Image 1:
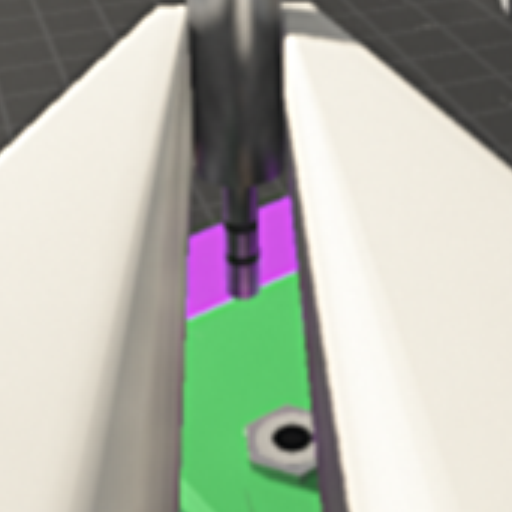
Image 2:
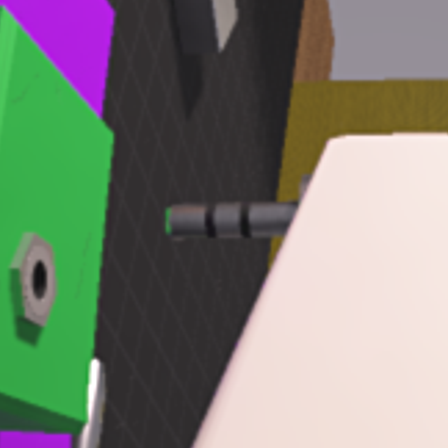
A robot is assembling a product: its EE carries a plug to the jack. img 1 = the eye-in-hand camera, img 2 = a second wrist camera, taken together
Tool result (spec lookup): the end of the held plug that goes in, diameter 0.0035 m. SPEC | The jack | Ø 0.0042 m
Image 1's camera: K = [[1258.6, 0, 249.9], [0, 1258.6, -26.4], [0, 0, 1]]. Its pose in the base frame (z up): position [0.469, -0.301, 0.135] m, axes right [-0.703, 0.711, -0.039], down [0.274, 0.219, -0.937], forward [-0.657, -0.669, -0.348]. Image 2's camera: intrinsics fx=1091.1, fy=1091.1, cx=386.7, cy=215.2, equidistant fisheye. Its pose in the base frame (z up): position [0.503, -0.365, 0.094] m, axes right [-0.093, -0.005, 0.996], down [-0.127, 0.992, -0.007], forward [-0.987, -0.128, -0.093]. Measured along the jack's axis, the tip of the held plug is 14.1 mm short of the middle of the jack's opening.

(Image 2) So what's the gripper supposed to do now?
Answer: Tilt the plug's tail end 3° closer to the camera, pivoting on its tip. Move the plug 6 mm down in the image and 1 mm closer to the camera. Then push it straight in.
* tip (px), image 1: [243, 294]
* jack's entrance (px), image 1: [292, 438]
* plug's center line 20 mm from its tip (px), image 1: [237, 108]
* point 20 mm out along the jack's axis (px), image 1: [286, 266]
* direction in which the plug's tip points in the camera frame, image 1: [0.03, 0.95, 0.31]
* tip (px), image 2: [168, 221]
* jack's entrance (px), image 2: [39, 280]
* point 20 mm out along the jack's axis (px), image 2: [223, 282]
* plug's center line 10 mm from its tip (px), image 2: [265, 219]
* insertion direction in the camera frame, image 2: [-1.00, 0.01, 0.09]
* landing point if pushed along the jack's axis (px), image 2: [41, 222]
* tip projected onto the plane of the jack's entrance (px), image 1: [248, 410]

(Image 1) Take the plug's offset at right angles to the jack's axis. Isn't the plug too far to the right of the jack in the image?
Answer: No

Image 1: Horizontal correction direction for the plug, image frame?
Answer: right
